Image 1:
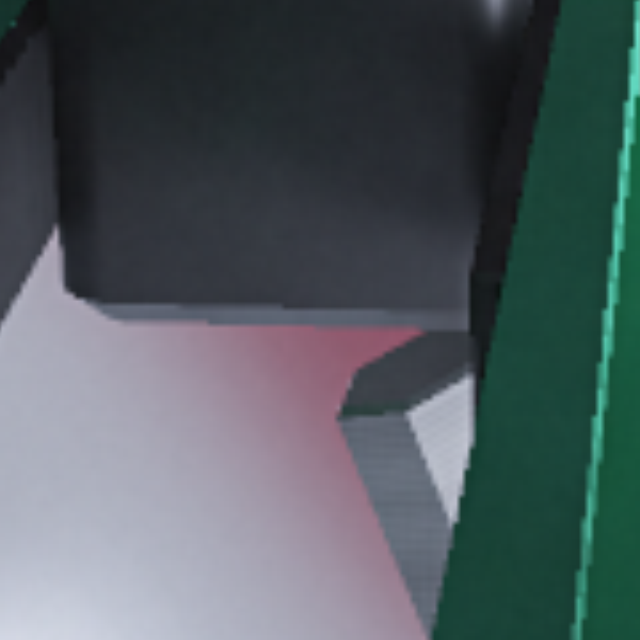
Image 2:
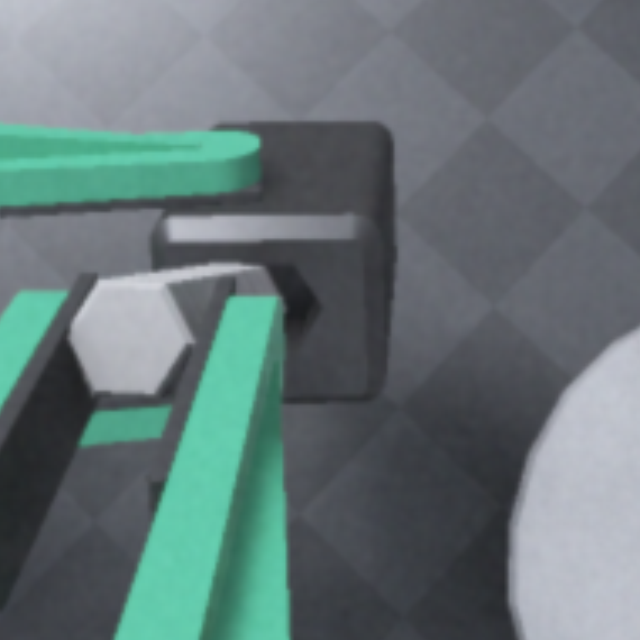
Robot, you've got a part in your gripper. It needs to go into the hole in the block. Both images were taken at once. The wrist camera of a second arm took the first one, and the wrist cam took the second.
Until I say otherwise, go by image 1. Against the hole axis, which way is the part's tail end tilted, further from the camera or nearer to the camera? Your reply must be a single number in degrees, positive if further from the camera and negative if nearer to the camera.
-7.7
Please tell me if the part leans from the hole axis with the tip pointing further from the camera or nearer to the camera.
further
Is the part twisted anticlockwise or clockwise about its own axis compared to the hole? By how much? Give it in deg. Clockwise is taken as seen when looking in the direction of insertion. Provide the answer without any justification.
clockwise, 2.5°
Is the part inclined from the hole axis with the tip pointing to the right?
no
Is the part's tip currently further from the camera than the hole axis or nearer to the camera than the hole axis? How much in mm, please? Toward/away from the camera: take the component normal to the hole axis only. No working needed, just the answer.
nearer, 3.2 mm
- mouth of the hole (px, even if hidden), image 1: [362, 231]
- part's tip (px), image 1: [415, 363]
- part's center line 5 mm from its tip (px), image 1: [443, 430]
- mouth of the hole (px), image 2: [269, 307]
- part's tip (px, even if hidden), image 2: [239, 307]
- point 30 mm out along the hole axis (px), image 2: [235, 423]
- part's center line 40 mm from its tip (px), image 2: [145, 334]
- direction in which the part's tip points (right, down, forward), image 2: [0.06, 0.04, 1.00]
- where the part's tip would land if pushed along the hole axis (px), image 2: [248, 280]
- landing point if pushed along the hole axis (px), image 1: [415, 250]
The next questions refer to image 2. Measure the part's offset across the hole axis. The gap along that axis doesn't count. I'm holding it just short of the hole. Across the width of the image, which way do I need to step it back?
To the right.
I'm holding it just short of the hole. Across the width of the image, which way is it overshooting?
To the left.
